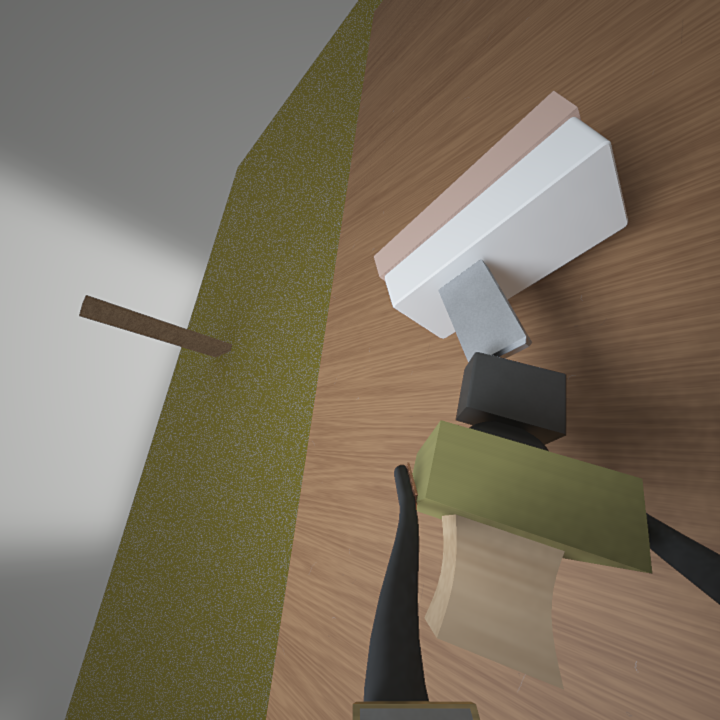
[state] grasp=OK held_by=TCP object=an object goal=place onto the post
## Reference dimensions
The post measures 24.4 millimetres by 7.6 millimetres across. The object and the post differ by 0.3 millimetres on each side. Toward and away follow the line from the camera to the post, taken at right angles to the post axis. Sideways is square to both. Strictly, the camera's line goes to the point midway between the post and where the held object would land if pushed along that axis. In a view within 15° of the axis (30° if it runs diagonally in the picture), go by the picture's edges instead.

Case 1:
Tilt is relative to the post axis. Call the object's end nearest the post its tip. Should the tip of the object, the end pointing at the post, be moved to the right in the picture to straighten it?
No
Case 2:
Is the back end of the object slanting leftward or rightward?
It slants leftward.
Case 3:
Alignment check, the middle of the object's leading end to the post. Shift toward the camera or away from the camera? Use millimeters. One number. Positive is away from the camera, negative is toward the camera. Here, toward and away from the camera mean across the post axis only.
2.2
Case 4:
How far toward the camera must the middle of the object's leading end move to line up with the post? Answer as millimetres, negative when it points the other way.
-2.2
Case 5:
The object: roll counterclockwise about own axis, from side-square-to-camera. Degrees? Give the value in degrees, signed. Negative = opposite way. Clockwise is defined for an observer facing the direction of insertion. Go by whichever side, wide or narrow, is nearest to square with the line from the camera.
-20
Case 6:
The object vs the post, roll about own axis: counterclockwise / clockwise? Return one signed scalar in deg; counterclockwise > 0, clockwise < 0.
-45
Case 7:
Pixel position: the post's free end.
x=501, y=358
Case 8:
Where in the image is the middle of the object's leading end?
x=511, y=371
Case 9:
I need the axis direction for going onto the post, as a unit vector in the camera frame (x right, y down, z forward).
[-0.15, -0.82, 0.55]
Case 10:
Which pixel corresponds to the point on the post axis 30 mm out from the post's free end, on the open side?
x=535, y=426
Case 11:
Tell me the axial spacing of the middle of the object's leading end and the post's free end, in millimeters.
8.0 mm
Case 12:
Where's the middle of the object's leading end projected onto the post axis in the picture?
x=510, y=374
